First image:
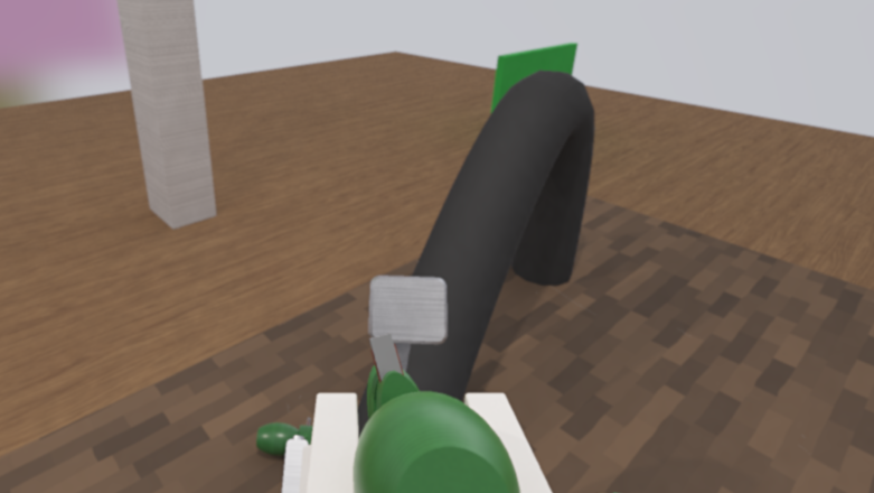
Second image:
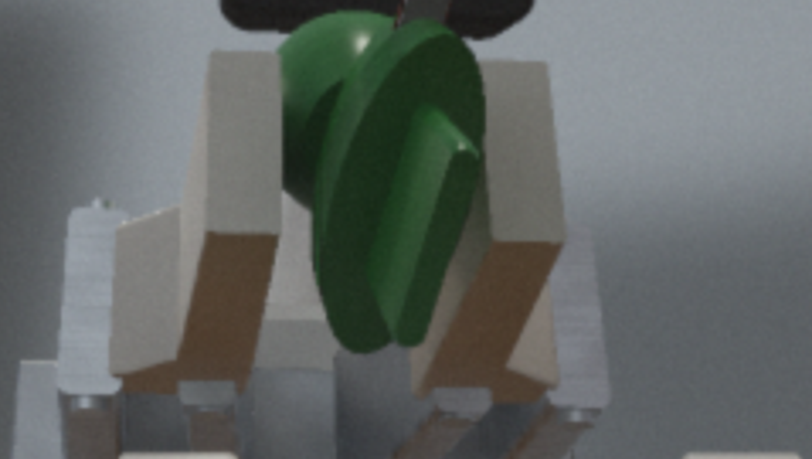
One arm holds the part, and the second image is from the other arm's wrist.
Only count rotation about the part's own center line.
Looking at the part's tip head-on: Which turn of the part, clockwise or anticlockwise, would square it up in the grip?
anticlockwise

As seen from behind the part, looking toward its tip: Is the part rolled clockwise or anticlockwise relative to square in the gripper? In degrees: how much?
anticlockwise, 15°
